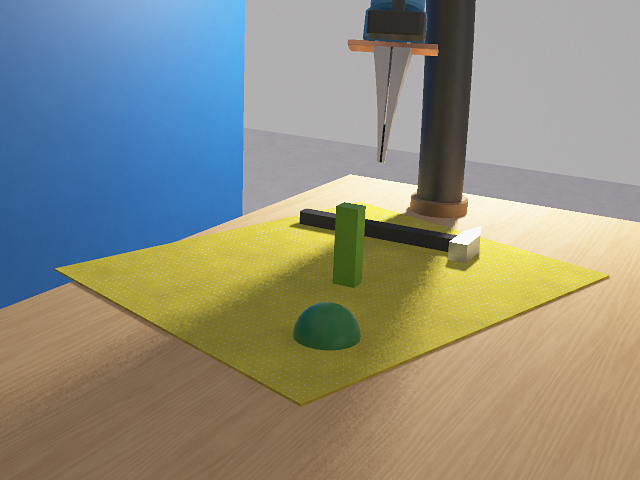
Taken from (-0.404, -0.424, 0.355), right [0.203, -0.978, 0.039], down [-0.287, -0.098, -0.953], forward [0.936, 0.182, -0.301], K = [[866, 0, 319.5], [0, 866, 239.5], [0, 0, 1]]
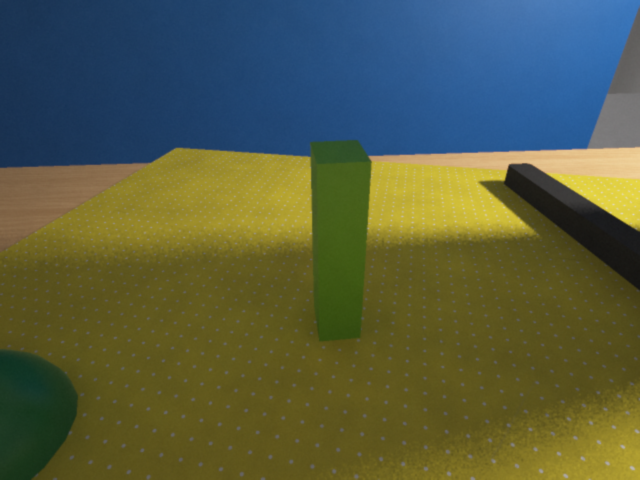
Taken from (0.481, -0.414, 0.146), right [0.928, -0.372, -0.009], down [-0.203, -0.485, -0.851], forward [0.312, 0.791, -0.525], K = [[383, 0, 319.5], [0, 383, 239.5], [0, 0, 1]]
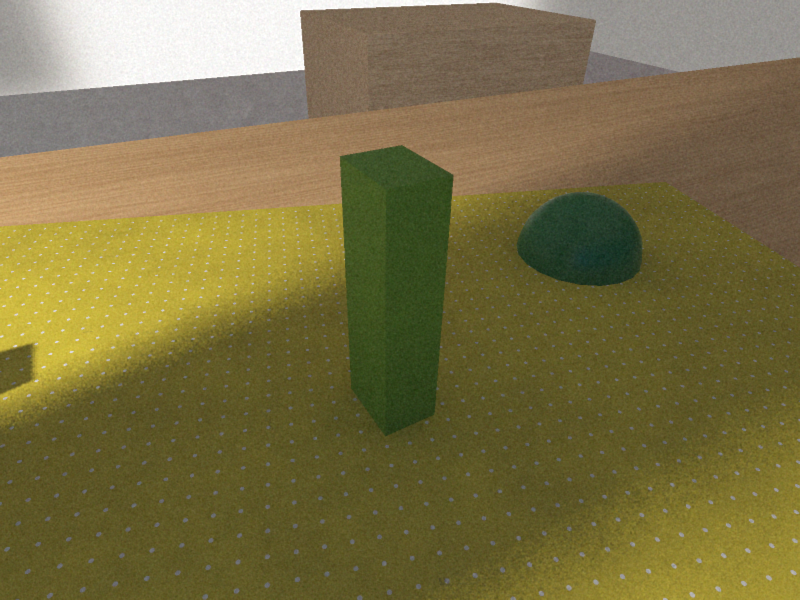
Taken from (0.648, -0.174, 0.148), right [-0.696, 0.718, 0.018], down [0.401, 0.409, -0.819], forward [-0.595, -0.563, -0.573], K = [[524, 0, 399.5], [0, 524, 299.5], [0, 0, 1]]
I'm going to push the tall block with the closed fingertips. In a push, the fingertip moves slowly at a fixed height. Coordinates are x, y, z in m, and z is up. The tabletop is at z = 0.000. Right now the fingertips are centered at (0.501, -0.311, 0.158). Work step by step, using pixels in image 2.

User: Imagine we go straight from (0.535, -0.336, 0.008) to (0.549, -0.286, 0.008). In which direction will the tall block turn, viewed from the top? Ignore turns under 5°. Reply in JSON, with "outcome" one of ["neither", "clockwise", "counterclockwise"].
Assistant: Center of mass: (337, 247)
Path: (375, 412) to (351, 322)
Looking along the push, its line passes 0.007 m right of the center of mass.
Pushing on the right turns it counterclockwise.
Answer: {"outcome": "counterclockwise"}
